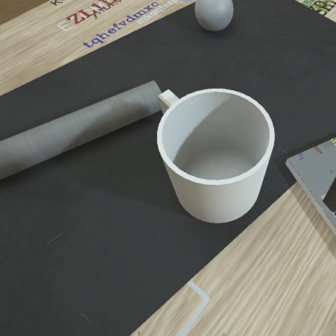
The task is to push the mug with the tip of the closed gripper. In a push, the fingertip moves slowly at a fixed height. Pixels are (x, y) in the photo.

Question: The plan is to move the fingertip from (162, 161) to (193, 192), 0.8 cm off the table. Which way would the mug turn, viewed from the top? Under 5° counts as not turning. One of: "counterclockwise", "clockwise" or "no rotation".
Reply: counterclockwise
